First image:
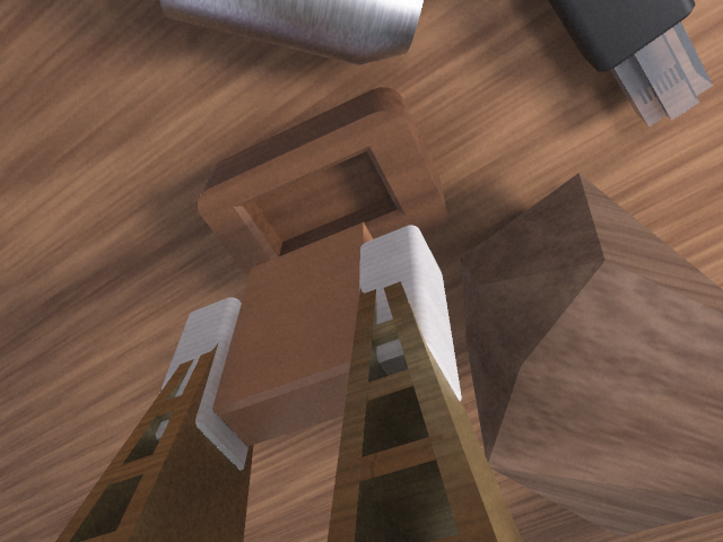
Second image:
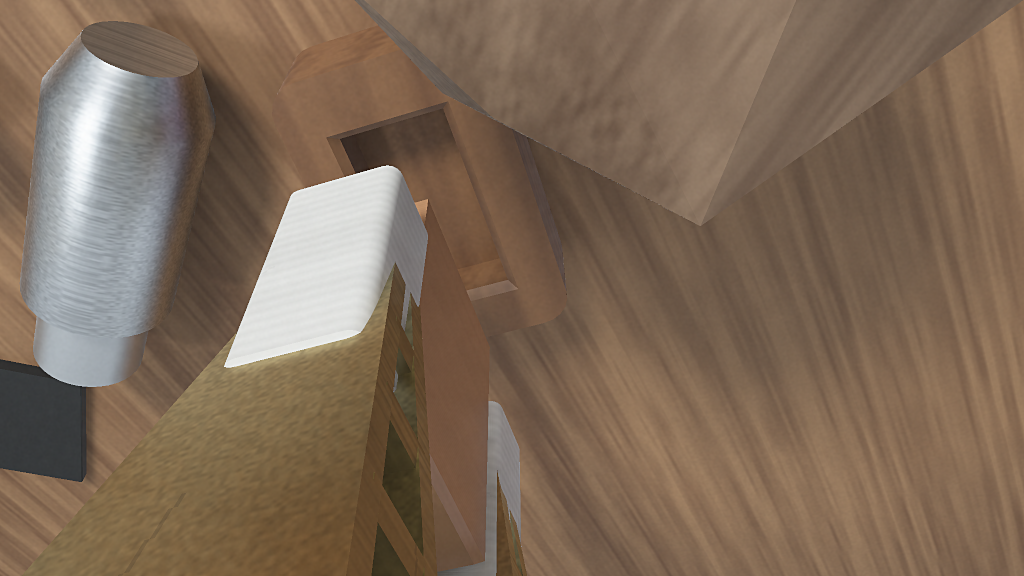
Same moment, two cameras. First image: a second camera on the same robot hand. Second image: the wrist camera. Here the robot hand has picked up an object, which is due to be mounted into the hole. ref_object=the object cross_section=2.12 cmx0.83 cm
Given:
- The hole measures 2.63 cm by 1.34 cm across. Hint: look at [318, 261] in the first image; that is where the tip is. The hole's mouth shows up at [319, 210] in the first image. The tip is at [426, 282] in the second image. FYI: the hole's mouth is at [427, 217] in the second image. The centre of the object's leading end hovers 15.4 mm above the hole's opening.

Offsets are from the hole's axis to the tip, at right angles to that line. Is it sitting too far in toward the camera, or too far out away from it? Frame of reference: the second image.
Too far in toward the camera

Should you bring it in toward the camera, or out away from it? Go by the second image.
Out away from it
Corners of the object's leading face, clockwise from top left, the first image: [258, 267], [361, 224], [379, 255], [278, 295]
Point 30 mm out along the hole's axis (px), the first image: [305, 313]
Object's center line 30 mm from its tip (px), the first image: [301, 395]
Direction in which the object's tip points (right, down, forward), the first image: [0.00, -0.59, 0.81]
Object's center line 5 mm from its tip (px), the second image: [423, 308]
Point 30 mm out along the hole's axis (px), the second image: [407, 370]
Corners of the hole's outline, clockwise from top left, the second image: [338, 143], [442, 112], [507, 284], [415, 308]
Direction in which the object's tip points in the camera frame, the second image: [0.00, -0.59, 0.81]
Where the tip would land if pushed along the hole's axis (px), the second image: [435, 213]
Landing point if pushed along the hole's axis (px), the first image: [324, 214]
